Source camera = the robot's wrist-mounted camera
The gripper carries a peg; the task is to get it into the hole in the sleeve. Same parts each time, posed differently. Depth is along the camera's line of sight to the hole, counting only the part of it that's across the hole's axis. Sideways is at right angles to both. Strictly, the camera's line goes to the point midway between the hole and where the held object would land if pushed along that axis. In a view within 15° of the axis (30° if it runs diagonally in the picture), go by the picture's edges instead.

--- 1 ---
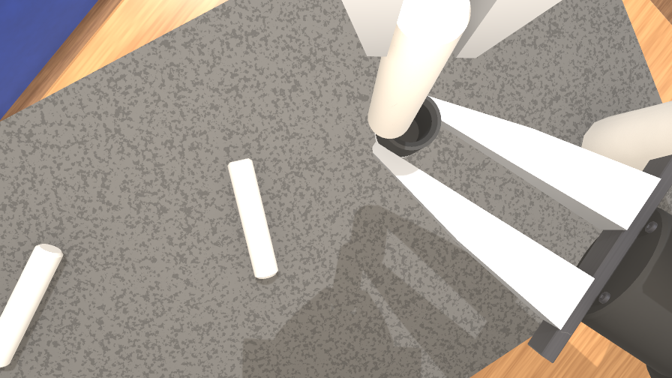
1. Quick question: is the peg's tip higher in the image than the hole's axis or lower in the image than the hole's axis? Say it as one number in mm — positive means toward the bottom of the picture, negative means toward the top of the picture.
0.2
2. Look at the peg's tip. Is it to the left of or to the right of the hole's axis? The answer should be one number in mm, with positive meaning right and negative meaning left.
-9.8
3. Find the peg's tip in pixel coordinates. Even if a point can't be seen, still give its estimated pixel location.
(388, 119)
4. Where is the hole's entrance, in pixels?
(411, 120)
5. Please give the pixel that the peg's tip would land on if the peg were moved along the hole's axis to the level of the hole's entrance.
(387, 121)
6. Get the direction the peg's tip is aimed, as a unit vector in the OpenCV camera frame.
[0.00, 0.13, 0.99]

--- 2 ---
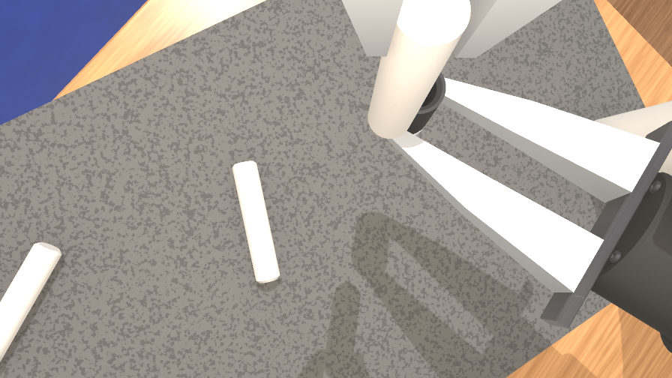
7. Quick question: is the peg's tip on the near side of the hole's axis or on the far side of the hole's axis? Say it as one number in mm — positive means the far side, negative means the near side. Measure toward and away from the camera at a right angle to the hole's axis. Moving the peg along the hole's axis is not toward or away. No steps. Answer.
-21.8
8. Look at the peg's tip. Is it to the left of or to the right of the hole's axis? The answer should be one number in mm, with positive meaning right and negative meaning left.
-5.3
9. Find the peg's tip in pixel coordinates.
(388, 119)
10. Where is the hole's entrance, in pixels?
(417, 86)
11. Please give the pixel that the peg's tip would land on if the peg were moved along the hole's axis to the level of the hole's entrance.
(385, 127)
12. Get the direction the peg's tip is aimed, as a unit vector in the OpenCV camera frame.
[0.00, 0.13, 0.99]

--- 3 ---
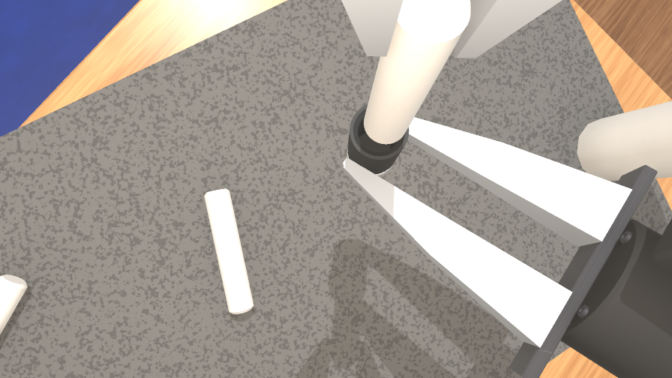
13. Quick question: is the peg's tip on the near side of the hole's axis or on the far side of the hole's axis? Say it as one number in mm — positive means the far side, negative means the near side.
1.2
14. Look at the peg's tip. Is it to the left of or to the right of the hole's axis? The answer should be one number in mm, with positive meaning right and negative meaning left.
1.3
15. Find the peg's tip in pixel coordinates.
(384, 124)
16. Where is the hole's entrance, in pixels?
(379, 130)
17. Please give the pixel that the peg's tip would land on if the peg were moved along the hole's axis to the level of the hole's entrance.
(383, 128)
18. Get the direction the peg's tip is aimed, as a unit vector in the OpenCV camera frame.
[-0.02, 0.17, 0.99]

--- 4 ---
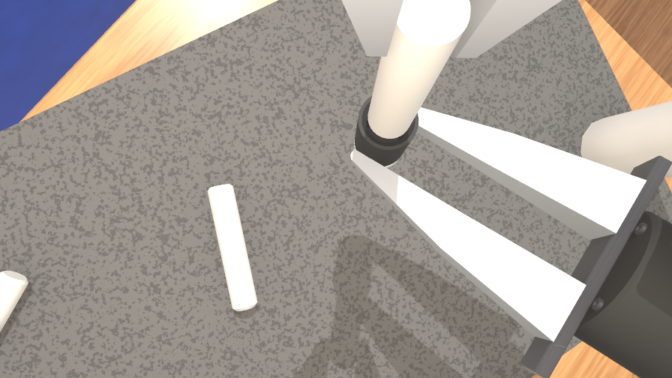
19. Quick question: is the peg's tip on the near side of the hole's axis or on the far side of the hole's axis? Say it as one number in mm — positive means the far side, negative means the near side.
0.0
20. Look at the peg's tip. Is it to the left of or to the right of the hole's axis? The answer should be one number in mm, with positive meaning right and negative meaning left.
0.0
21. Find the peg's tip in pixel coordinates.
(388, 119)
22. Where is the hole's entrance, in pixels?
(388, 120)
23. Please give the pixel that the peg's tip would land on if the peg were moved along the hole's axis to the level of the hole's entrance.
(388, 120)
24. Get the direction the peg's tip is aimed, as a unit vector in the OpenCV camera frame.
[0.00, 0.13, 0.99]

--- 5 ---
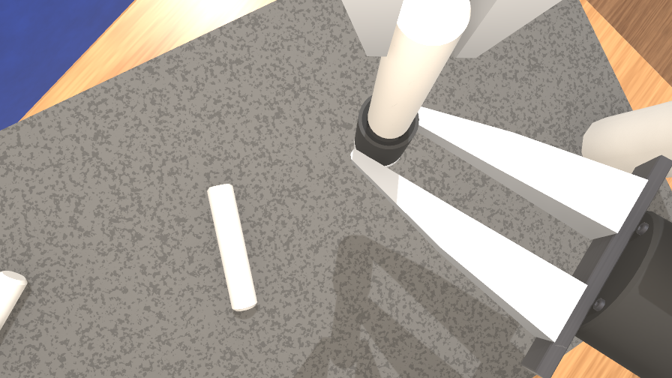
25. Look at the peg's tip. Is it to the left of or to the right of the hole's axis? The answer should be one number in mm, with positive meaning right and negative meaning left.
0.0
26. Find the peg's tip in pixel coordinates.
(388, 119)
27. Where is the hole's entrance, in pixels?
(388, 119)
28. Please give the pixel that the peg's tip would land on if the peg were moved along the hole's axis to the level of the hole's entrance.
(388, 119)
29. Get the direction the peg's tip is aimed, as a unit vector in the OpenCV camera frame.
[0.00, 0.13, 0.99]

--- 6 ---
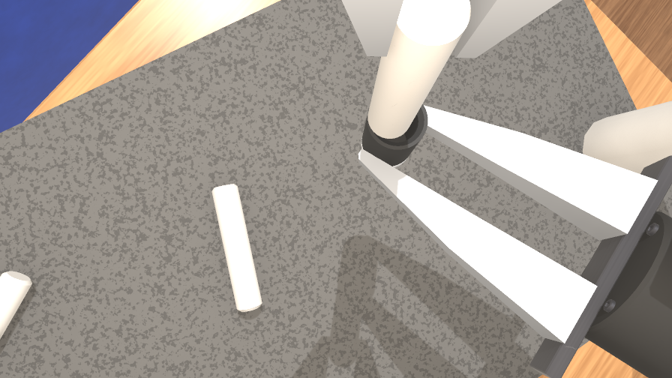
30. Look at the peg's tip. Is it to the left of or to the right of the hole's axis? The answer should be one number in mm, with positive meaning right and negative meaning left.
-3.2
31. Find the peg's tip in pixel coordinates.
(388, 119)
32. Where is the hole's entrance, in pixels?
(397, 119)
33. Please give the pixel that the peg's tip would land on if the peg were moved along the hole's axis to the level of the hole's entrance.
(388, 119)
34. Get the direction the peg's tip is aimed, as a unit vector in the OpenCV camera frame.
[0.00, 0.13, 0.99]

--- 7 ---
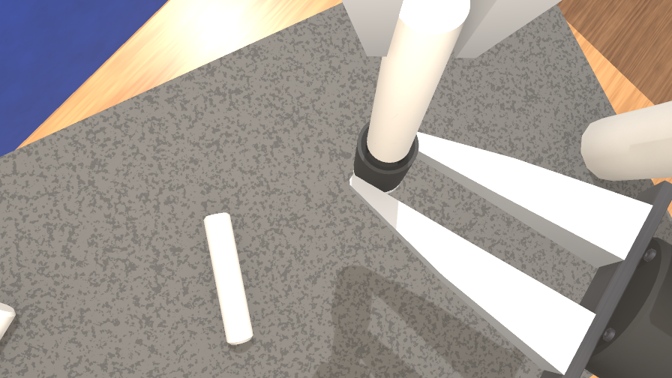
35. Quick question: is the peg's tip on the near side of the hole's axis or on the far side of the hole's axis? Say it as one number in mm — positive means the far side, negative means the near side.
0.0
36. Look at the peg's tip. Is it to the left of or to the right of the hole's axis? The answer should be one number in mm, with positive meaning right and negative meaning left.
0.0
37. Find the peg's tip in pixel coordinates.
(388, 143)
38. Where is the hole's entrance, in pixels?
(388, 144)
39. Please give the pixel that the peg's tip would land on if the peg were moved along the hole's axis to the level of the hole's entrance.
(388, 144)
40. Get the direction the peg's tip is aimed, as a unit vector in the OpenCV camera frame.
[-0.01, 0.28, 0.96]

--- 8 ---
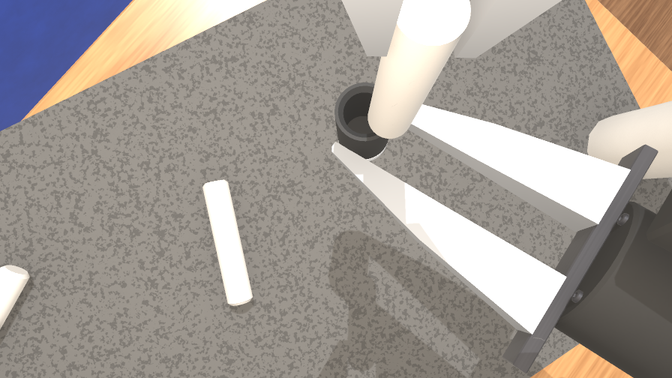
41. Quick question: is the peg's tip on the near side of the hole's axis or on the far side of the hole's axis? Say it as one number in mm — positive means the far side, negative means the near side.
-1.7
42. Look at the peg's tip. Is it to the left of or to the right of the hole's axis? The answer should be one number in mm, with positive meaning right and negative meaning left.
9.9
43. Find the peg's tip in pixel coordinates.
(388, 119)
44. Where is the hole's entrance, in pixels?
(364, 111)
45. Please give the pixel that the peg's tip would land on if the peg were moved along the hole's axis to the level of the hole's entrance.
(388, 119)
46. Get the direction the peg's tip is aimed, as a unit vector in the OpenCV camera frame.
[0.00, 0.13, 0.99]
